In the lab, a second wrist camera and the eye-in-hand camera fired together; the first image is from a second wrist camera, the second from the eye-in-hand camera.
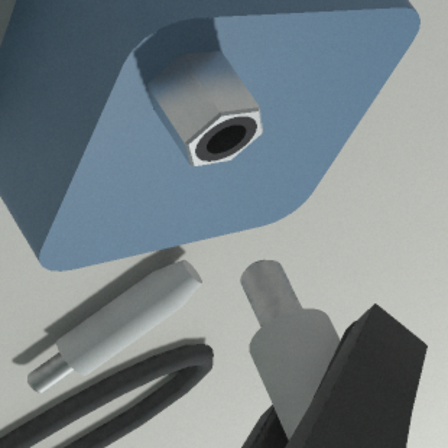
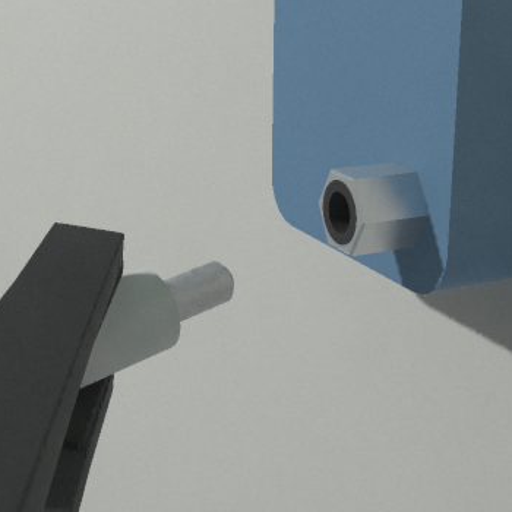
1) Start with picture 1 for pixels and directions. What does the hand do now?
Tilt the held object's back end 6° right and 14° away from the camera, pivoting on its tip. Move the held object 6 mm right and 9 mm away from the camera. Then push it straight in.
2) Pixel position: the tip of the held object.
(259, 270)
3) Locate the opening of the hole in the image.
(226, 139)
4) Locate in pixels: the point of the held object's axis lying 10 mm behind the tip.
(287, 330)
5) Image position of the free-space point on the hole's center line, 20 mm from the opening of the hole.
(300, 249)
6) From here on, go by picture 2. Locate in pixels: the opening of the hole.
(339, 212)
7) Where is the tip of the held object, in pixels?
(224, 279)
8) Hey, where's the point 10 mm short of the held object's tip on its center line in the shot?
(161, 305)
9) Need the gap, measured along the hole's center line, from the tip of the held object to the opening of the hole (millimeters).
23
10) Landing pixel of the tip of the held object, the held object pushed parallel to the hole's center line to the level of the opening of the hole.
(377, 255)
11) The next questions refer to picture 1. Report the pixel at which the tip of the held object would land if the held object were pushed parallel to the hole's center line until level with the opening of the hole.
(169, 131)
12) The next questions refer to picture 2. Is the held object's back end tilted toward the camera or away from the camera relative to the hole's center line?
Toward
